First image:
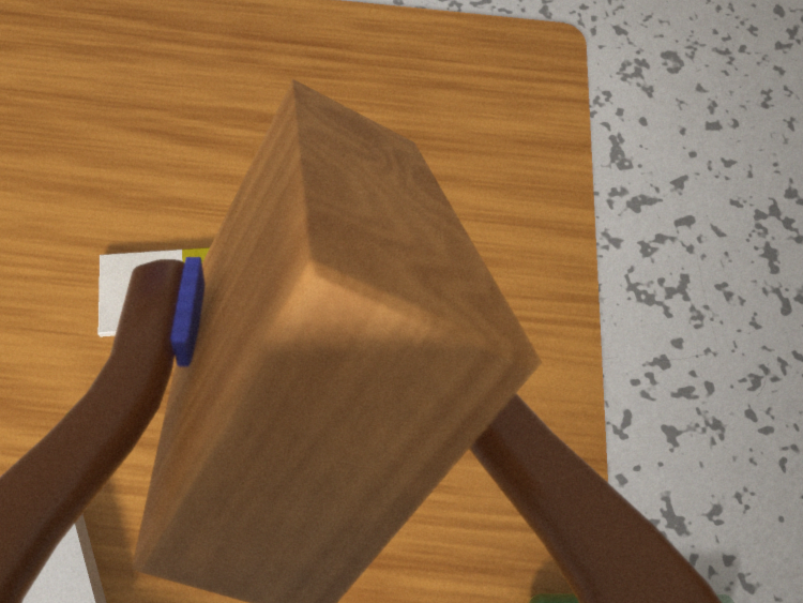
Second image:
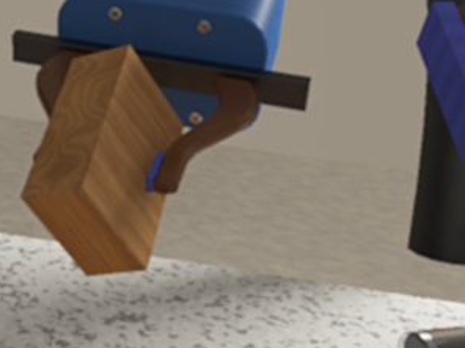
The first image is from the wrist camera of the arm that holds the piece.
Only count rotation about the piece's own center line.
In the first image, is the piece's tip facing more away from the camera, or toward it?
Away
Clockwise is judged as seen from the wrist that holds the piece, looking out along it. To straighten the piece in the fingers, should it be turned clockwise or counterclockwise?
Counterclockwise
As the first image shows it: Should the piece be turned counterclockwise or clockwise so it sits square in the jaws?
Counterclockwise
